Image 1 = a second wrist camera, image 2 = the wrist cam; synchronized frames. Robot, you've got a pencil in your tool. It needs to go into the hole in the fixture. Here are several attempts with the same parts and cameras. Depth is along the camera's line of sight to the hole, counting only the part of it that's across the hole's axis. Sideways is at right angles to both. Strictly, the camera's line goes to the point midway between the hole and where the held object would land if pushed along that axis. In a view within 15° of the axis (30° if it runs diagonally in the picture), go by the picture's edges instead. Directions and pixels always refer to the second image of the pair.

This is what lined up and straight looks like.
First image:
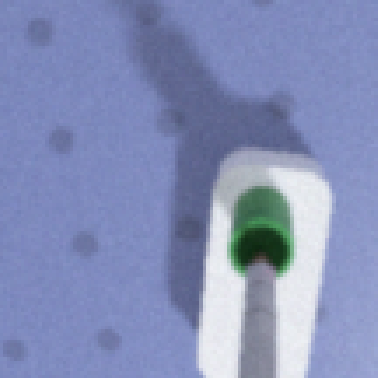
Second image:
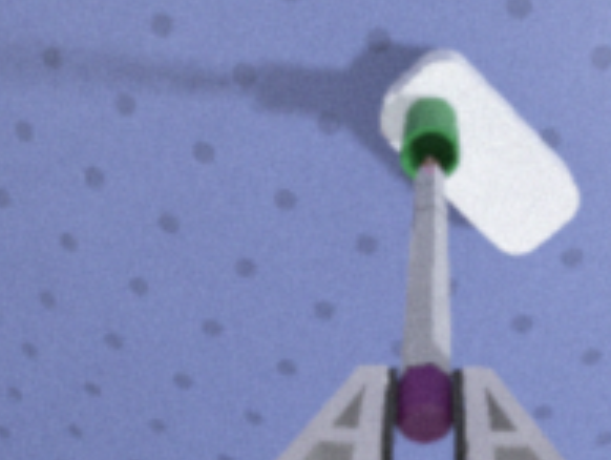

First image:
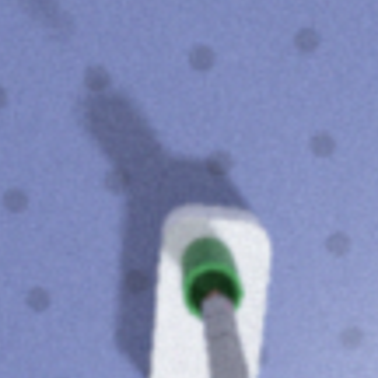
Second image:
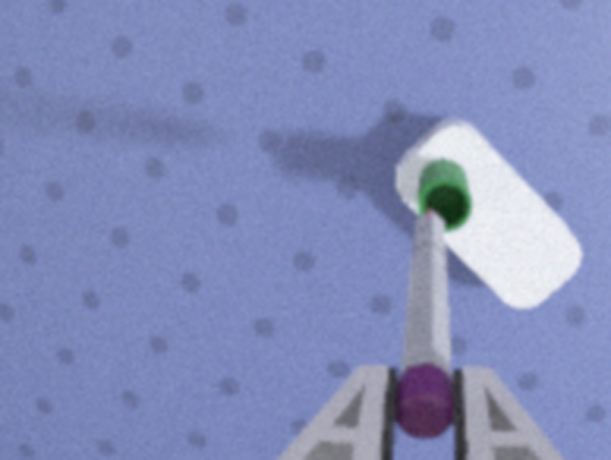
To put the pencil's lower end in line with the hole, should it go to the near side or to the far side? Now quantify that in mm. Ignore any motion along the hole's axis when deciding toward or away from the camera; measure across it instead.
far side, 3.7 mm
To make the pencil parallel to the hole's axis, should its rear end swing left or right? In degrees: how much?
0°
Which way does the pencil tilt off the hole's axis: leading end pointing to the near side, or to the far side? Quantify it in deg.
0°
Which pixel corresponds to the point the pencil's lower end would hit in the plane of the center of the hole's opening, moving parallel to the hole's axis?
[429, 195]
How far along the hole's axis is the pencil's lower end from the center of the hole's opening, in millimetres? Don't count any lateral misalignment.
Can't tell exactly from this far: about 8 to 33 mm. A closer look would help.

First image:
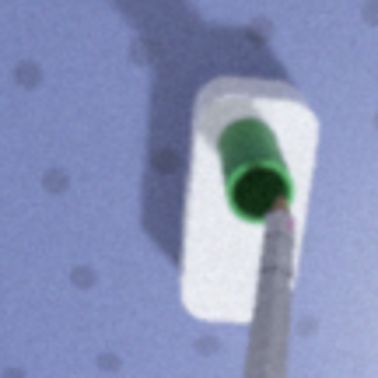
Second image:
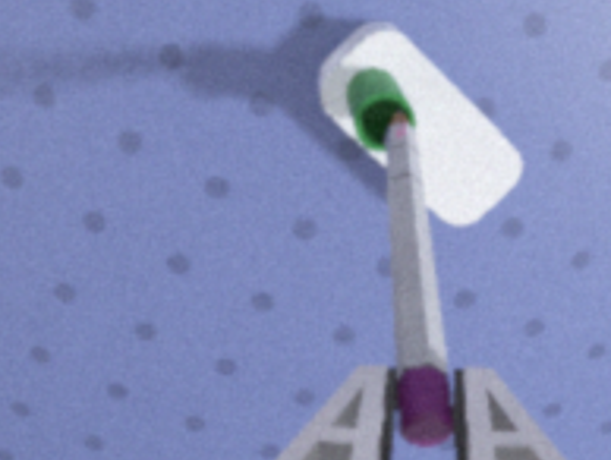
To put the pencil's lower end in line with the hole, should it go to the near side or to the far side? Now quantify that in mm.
far side, 2.3 mm
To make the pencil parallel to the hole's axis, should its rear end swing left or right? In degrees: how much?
right, 9°
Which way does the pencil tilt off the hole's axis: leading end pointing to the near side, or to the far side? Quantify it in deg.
near side, 5°
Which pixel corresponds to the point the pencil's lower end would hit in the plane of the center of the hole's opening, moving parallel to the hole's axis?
[398, 109]
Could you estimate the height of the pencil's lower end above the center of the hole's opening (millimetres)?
1.4 mm

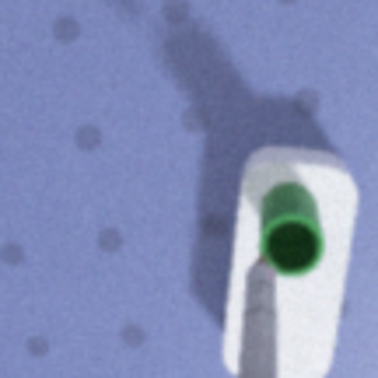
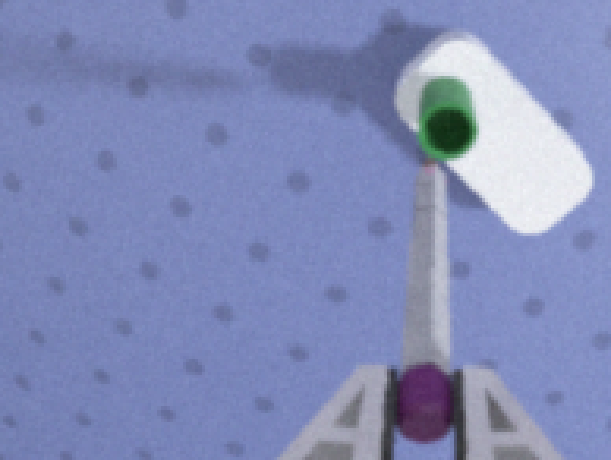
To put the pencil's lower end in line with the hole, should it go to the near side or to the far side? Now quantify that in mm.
near side, 6.3 mm
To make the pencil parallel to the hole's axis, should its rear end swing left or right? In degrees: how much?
0°
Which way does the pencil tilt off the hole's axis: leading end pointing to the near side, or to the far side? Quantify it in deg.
0°
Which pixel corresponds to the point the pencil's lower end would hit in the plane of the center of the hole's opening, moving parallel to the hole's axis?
[430, 151]
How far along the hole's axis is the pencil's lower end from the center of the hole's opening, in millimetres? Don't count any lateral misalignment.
Can't tell exactly from this far: about 0 to 19 mm. A closer look would help.

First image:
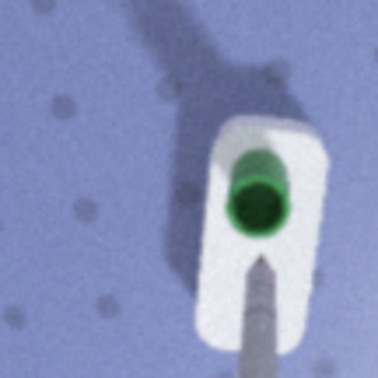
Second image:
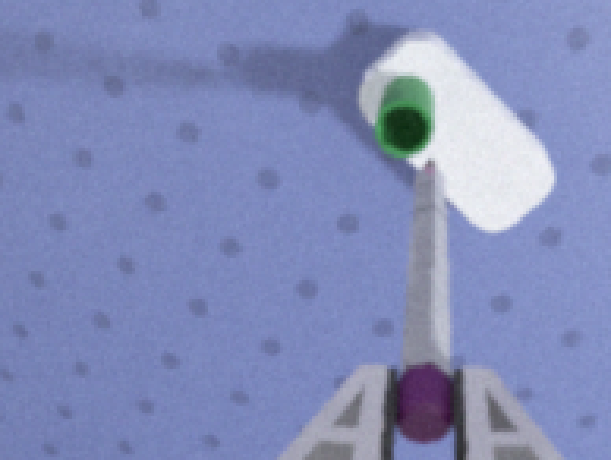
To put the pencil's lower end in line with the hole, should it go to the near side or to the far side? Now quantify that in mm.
near side, 4.8 mm
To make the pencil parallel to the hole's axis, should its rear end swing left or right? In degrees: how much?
0°
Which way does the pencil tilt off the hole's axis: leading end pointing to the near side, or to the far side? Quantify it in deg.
0°
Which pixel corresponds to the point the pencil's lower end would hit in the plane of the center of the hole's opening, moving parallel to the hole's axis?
[430, 146]
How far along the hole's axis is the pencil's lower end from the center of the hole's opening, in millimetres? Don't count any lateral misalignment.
Can't tell exactly from this far: about 1 to 24 mm. A closer look would help.

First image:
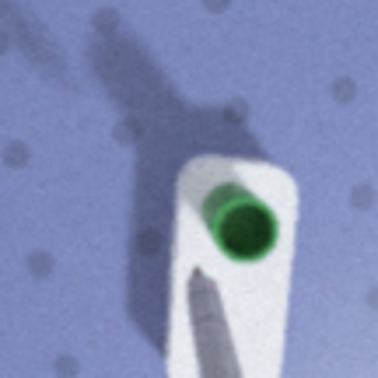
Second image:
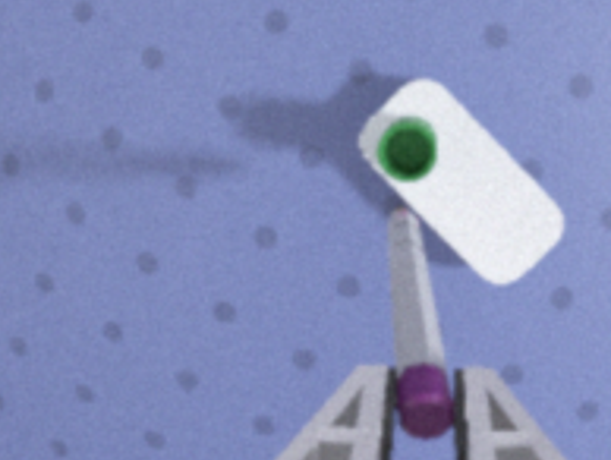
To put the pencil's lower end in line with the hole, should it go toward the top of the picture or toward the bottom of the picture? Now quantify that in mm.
up, 16.1 mm
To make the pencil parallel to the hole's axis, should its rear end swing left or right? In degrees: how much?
left, 5°
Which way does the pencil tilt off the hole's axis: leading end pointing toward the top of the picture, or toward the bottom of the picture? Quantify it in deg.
up, 5°
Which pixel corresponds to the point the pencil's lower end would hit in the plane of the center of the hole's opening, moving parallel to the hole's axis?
[400, 206]
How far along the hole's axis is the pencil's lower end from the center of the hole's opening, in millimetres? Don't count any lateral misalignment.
Can't tell exactly from this far: about 0 to 14 mm. A closer look would help.
